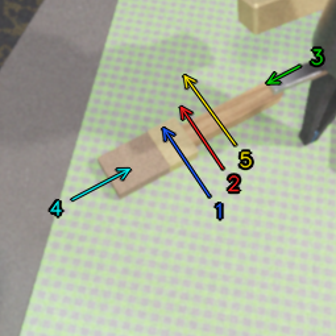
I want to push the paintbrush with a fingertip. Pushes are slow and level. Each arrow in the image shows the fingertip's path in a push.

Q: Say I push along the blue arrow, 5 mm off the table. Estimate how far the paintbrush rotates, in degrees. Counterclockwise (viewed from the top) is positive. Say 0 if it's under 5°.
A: -24
